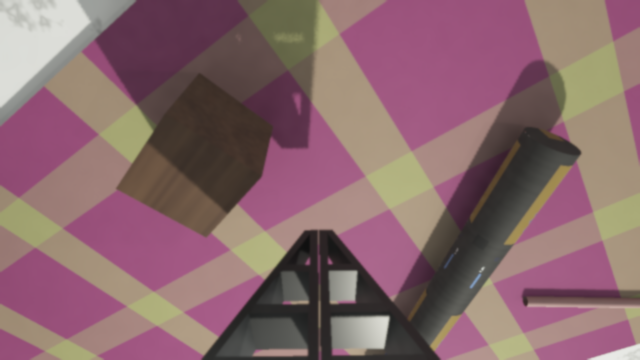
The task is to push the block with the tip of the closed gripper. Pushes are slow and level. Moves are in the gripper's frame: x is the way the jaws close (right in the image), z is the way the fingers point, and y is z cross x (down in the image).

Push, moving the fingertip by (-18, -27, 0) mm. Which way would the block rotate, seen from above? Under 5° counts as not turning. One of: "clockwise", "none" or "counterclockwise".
counterclockwise

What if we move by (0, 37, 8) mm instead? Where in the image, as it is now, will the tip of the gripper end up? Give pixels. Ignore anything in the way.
(319, 298)

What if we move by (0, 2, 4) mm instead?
(318, 236)

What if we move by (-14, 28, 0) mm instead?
(279, 300)

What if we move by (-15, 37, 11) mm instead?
(280, 292)

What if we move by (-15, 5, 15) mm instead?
(273, 220)

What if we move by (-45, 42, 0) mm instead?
(196, 326)
